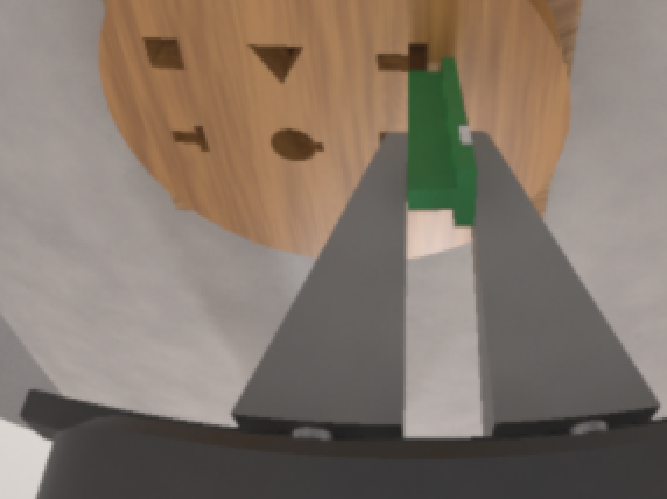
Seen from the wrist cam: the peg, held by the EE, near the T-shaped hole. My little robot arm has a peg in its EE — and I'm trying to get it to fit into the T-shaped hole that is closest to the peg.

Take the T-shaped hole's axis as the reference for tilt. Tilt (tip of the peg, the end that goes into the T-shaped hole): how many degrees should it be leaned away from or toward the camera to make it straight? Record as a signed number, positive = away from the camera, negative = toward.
-19°
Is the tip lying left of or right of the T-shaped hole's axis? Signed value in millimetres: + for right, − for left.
+7.8
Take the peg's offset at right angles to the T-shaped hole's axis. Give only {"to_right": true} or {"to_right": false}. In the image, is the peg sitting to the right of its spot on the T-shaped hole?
{"to_right": true}
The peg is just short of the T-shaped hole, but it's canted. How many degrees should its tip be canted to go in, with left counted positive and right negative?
-2°
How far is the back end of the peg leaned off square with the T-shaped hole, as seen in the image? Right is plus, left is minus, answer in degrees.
2°
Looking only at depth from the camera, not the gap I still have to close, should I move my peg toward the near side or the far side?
Toward the near side.
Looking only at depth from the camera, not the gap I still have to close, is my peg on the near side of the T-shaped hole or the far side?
It's on the far side.
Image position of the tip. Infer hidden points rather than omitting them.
[431, 79]
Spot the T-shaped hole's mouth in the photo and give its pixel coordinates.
[402, 63]
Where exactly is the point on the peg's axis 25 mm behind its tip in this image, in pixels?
[435, 119]
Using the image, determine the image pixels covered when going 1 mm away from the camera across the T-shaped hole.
2.9
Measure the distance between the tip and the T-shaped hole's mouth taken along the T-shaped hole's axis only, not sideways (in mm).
2.7
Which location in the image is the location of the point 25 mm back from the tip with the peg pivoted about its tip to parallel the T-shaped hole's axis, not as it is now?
[427, 147]
